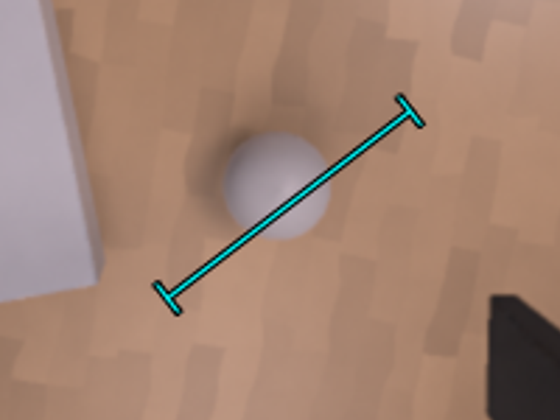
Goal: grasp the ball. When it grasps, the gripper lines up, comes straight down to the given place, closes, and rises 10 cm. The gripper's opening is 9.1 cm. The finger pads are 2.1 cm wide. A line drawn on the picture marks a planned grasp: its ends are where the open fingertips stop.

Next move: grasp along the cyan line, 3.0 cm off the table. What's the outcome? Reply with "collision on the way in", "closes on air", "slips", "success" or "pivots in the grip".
slips
